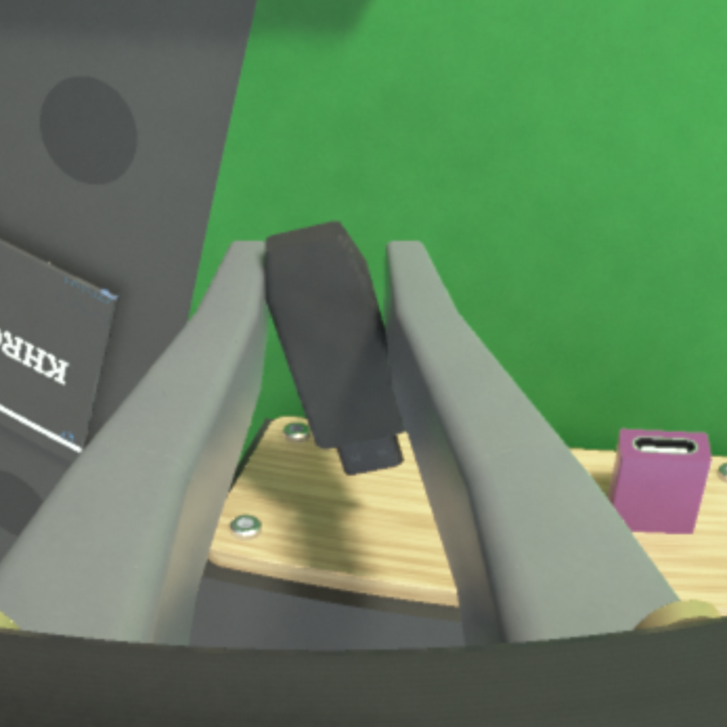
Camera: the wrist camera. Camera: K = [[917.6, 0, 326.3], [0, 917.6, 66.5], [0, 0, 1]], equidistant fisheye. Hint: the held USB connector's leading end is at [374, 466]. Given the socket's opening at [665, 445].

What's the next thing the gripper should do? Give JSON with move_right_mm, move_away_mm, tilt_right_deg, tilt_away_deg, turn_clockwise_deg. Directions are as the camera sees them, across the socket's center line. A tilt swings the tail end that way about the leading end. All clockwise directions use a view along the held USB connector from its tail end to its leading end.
{"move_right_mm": 40.0, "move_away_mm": 13.2, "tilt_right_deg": 12, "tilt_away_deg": 9, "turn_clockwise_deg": 15}
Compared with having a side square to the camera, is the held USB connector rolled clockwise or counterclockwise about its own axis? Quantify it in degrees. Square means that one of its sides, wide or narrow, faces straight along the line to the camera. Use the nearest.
8° clockwise
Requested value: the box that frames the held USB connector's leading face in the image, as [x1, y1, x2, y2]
[344, 456, 404, 476]
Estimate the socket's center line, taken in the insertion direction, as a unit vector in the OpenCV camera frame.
[0.00, 0.98, 0.21]
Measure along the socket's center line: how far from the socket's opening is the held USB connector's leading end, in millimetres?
1.1 mm
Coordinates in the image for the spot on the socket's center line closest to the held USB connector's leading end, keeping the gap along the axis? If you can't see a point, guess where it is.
[666, 439]
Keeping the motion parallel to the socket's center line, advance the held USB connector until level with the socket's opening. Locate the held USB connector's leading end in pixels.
[374, 472]
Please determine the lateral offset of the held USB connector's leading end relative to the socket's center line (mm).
42.1
